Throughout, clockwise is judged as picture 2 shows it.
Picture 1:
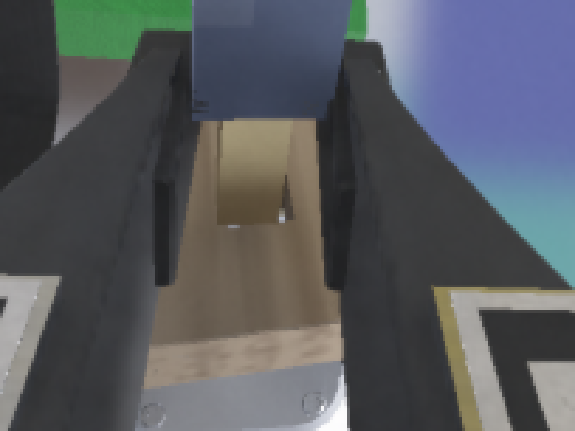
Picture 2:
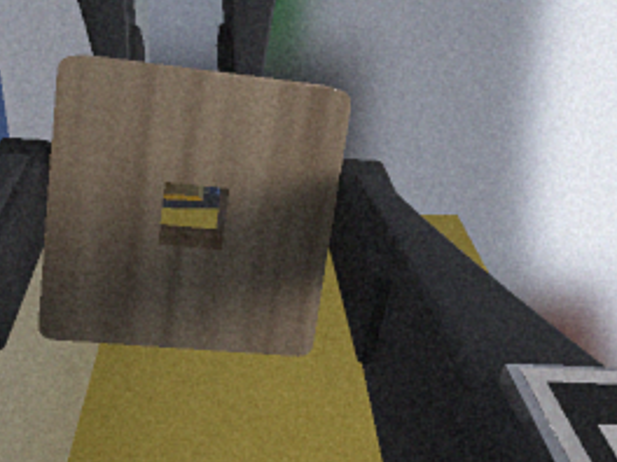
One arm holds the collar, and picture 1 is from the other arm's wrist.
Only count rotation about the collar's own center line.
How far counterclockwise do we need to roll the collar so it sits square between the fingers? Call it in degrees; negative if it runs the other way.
3
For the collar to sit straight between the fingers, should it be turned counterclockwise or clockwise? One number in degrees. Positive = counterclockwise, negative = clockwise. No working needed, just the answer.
3
